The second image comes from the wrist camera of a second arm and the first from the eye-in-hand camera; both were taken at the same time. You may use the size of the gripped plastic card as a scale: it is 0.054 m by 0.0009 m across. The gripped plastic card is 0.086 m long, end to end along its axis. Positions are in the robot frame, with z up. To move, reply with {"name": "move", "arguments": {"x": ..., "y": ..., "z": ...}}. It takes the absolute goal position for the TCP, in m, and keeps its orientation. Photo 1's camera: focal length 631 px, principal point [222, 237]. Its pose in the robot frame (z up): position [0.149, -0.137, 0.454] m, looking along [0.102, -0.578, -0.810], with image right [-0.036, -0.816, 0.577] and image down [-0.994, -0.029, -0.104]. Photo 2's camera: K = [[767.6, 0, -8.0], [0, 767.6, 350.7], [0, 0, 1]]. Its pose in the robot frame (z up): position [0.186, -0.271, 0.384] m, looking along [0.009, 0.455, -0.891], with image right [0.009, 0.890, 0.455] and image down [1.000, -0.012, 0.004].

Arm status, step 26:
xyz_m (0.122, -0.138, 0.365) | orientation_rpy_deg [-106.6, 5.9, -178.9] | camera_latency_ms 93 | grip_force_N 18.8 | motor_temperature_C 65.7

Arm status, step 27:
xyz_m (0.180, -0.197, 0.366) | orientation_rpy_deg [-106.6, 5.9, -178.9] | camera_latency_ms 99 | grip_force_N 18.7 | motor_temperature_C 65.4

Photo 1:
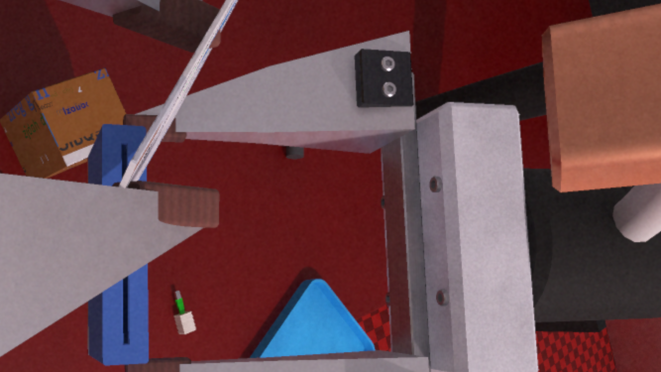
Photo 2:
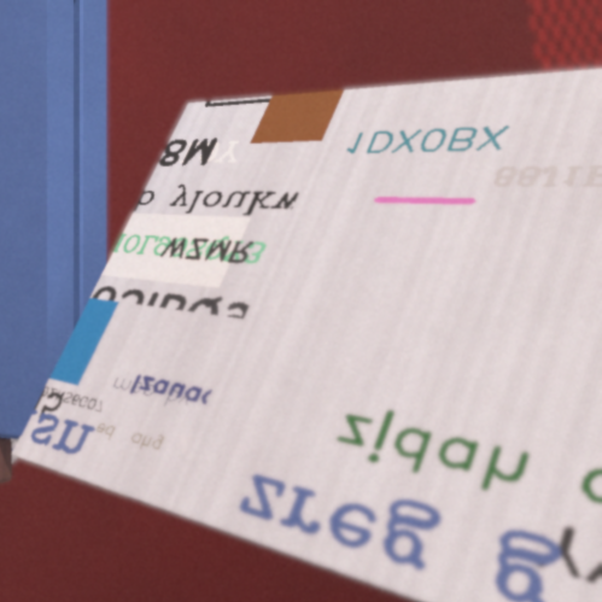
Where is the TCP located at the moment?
(0.180, -0.197, 0.366)
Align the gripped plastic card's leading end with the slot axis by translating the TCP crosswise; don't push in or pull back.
{"name": "move", "arguments": {"x": 0.170, "y": -0.198, "z": 0.366}}
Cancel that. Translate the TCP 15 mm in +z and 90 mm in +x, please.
{"name": "move", "arguments": {"x": 0.270, "y": -0.197, "z": 0.381}}
